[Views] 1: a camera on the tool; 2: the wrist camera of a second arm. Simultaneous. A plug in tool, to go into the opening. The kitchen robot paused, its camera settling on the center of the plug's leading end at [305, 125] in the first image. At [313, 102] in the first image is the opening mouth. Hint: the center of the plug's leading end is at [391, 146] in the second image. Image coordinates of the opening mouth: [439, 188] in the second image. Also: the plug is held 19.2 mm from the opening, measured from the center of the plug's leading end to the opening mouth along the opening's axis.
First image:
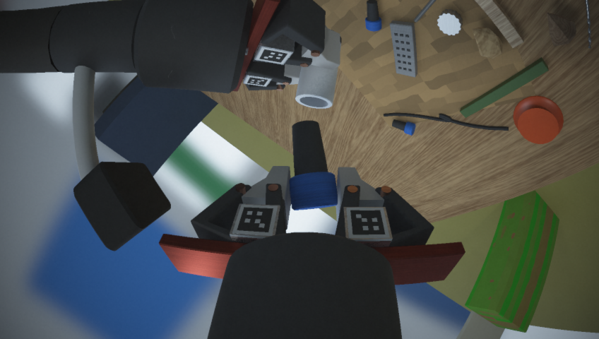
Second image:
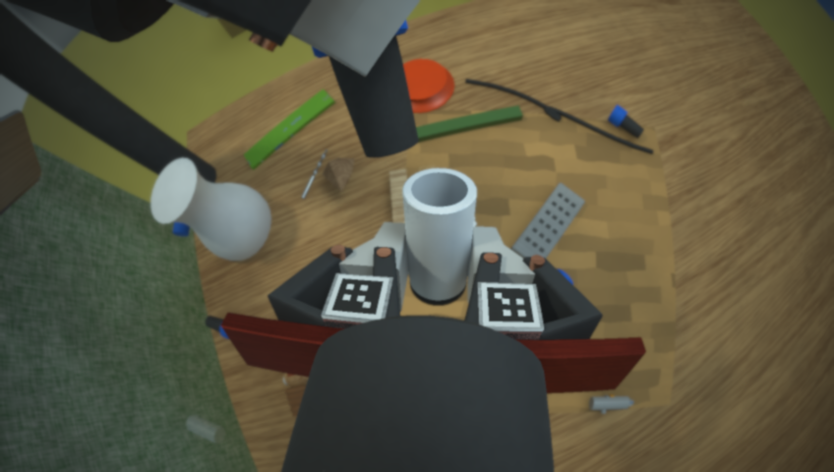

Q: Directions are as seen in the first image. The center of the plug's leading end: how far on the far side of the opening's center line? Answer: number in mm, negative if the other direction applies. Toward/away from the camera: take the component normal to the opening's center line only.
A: -14.3
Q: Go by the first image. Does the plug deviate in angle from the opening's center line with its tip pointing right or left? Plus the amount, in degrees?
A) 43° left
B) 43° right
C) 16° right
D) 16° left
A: D
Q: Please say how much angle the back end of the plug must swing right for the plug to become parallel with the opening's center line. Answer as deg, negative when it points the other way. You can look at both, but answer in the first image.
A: -16
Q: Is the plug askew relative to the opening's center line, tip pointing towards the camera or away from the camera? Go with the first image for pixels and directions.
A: Away
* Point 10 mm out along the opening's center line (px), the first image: [311, 117]
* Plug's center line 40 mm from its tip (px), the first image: [314, 199]
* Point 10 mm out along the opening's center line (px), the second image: [439, 161]
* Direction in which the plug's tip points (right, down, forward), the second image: [0.24, 0.82, 0.51]
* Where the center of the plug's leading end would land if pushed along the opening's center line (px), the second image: [396, 202]
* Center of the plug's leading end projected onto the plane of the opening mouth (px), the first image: [311, 93]
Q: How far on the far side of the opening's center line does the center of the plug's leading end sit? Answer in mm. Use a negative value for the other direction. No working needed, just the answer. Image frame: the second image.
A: -5.9
